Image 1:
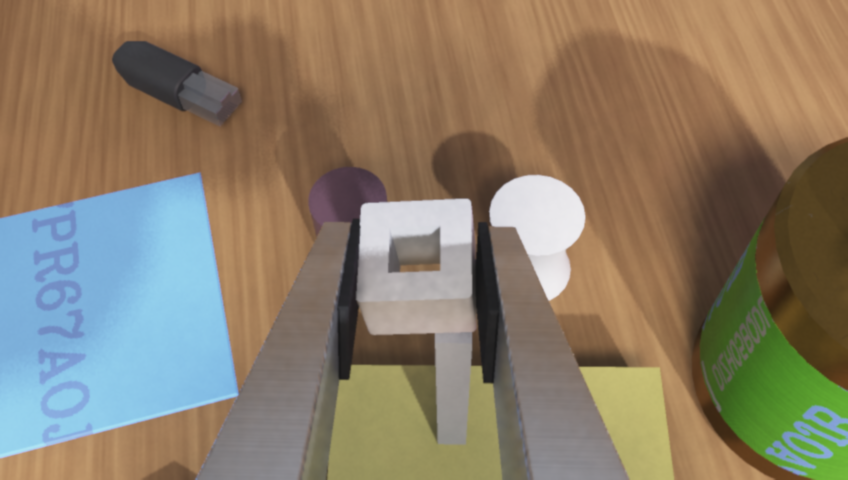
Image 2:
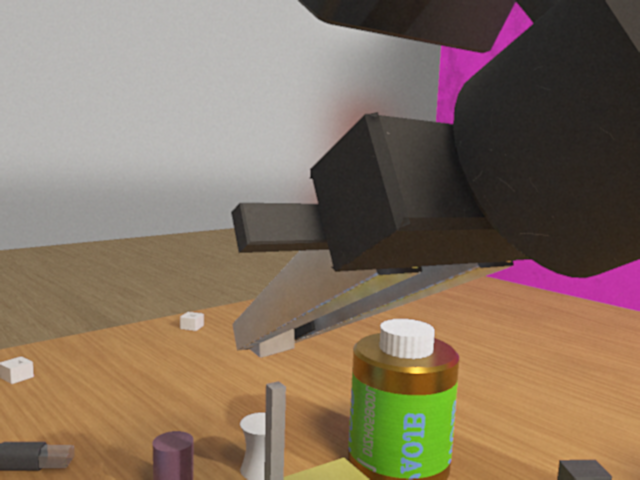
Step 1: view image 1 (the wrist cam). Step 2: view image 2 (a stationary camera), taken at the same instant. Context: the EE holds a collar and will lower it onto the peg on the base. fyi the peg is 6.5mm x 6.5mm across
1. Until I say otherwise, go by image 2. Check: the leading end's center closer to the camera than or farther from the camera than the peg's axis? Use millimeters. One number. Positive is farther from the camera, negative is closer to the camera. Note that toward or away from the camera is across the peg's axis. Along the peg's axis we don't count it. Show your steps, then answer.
Image 2: leading end at (268, 346), peg at (275, 385)
Image 1: leading end at (423, 285), peg at (453, 326)
Let g be the gap along the axis, d the offset away from image 2's camera, and s the offset to the right in image 2
s ≈ -3.4 mm
In image 2 it looks 16.0 mm out along the axis: 0.91 g + 0.41 d = 16.0
In image 1 it looks 6.3 mm out along the axis: 0.42 g + 0.81 d - 0.41 s = 6.3
Solving: g = 19.4 mm, d = -4.0 mm
=> -4.0
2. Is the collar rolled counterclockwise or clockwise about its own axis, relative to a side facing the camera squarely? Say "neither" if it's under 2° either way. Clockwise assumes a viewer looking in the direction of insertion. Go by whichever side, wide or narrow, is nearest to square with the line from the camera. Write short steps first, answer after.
Across its leading end, its midline runs from (251, 351) to (285, 342)
Square to the camera, that would run from (249, 348) to (288, 345)
So it's rolled about 26° counterclockwise
=> counterclockwise
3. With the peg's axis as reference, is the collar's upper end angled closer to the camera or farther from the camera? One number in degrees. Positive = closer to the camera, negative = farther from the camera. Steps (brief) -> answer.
If it were straight, the collar would be seen about 69° from end-on
It's seen about 67° from end-on
Its upper end leans 69 - 67 = 2° closer to the camera, so its leading end points farther from the camera
=> 2
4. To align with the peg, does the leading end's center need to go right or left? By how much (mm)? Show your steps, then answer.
Leading end at (268, 346), peg at (275, 385)
Gap along the axis ≈ 19.4 mm
Pushed straight on, it lands at (267, 389)
Its miss has a component of 7.7 px left
Scale that way ≈ 2.3 px/mm
Offset = 7.7 / 2.3 = 3.3 mm
=> 3.3 mm right
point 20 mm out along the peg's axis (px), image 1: (454, 272)
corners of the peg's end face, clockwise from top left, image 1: (435, 309), (471, 309), (472, 343), (435, 343)
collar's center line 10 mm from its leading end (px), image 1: (415, 254)
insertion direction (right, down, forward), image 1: [0.02, 0.51, 0.86]
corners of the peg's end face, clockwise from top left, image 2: (265, 384), (278, 381), (285, 386), (272, 389)
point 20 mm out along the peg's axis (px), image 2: (276, 342)
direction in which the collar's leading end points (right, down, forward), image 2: [0.04, 0.97, 0.23]
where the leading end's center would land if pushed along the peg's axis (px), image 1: (425, 336)
